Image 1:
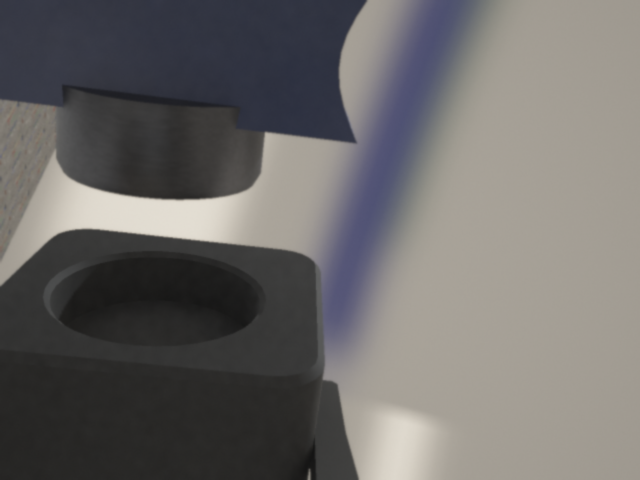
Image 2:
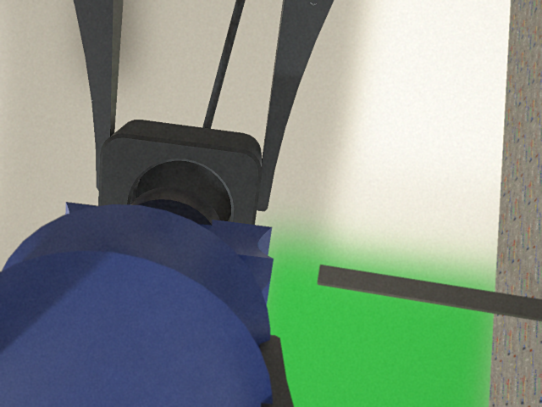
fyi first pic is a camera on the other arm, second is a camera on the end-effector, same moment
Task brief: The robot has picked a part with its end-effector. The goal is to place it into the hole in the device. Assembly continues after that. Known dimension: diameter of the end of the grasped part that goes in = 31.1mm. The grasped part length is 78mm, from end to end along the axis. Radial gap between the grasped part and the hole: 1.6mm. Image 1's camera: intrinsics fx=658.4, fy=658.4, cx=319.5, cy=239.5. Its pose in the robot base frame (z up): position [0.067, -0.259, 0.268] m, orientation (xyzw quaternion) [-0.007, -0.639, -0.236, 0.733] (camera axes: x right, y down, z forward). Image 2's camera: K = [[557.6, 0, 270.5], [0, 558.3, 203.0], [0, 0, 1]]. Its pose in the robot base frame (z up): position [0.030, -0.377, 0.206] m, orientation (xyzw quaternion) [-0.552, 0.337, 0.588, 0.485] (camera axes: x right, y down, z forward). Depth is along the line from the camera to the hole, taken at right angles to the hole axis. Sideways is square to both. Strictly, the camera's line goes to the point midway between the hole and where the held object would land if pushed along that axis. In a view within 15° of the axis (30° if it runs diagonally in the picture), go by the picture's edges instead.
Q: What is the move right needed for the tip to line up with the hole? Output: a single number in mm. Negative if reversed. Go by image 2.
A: -0.4
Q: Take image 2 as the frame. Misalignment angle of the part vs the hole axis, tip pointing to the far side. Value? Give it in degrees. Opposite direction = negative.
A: 0
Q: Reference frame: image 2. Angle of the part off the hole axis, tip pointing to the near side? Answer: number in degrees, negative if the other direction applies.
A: 0
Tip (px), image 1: x=162, y=170
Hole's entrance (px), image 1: x=159, y=291
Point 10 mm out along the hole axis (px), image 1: x=161, y=236
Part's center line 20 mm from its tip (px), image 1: x=168, y=39
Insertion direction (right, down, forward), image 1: [-0.12, 0.93, 0.34]
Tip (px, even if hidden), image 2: x=172, y=234
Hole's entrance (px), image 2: x=180, y=210
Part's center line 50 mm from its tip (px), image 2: x=138, y=319
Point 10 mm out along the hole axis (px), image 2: x=176, y=220
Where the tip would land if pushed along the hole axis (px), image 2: x=181, y=210
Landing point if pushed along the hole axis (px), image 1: x=156, y=291
